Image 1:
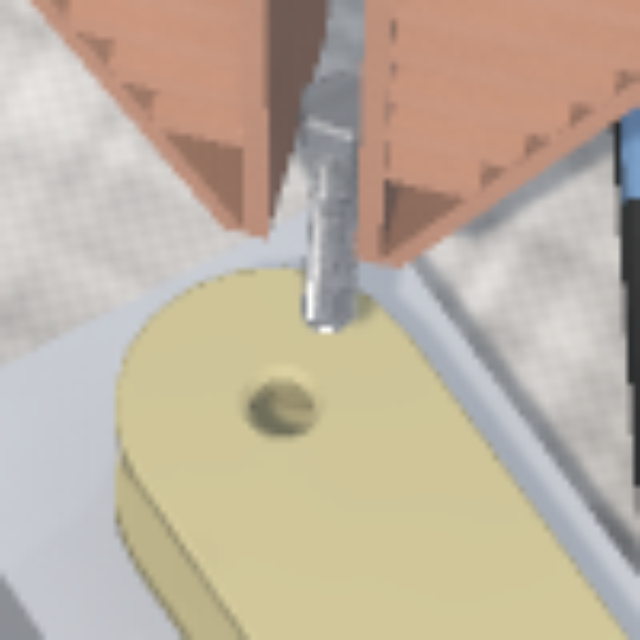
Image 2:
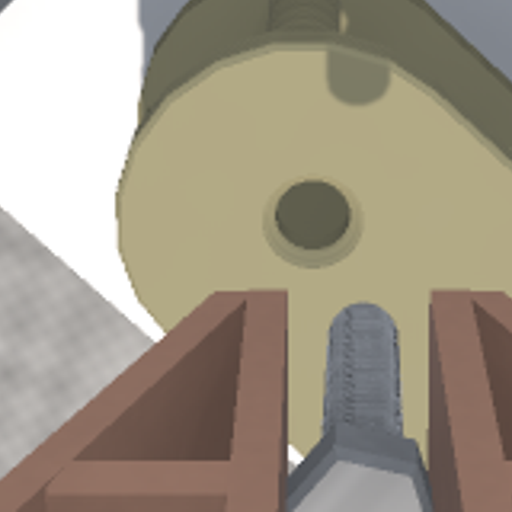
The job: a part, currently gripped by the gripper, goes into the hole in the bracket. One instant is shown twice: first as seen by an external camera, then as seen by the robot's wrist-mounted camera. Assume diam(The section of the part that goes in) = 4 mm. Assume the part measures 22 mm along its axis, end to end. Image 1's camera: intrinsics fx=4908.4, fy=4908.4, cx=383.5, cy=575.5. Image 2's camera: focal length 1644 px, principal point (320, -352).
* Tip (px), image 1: (327, 314)
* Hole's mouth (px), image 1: (282, 402)
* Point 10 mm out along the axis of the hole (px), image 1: (286, 335)
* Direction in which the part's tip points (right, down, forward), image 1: [-0.07, 0.64, 0.76]
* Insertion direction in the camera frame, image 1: [-0.05, 0.46, 0.89]
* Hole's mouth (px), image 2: (312, 221)
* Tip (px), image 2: (363, 336)
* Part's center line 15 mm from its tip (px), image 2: (362, 458)
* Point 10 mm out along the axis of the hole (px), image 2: (312, 312)
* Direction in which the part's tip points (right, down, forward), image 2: [0.03, 0.04, 1.00]
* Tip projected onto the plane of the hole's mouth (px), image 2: (357, 213)
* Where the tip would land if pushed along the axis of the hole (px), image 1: (320, 404)
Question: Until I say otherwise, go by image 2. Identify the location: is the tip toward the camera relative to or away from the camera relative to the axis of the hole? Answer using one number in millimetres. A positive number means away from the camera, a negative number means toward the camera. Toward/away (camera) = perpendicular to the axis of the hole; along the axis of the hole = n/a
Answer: -0.5
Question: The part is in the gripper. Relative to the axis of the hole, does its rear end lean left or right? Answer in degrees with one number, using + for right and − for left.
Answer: -1
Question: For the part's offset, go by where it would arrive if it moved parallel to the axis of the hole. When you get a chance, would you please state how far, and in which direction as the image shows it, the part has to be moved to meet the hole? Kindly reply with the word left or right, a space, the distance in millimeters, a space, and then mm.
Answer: left 2.9 mm
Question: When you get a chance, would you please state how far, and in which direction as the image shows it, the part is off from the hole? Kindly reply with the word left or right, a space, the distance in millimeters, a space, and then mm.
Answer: right 2.9 mm
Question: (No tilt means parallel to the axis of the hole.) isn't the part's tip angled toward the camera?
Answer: no
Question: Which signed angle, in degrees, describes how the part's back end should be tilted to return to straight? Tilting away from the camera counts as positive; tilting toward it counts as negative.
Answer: +12°
